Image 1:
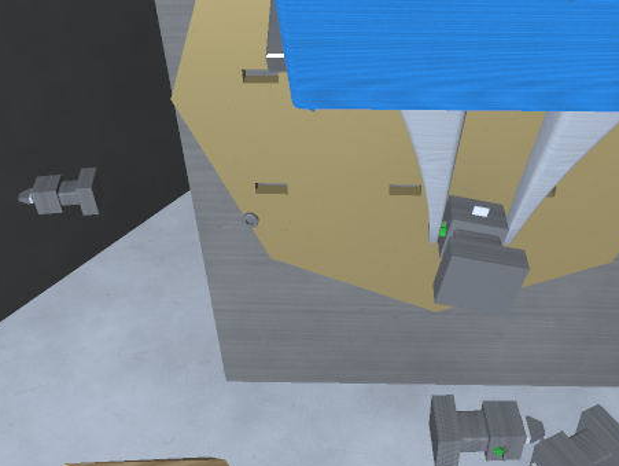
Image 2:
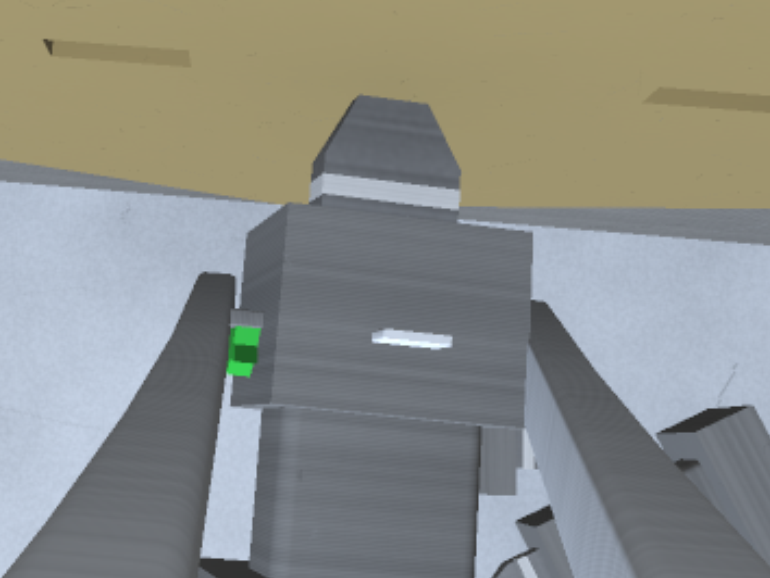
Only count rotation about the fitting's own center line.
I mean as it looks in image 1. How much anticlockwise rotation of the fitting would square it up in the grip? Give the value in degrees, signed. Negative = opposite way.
12
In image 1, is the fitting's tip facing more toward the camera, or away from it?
Away
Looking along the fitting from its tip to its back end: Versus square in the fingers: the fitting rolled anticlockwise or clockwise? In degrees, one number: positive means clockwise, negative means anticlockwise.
-12
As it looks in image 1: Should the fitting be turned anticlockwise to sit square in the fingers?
Yes
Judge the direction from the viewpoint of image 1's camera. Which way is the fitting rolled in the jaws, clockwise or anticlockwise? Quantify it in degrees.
Clockwise, 12 deg
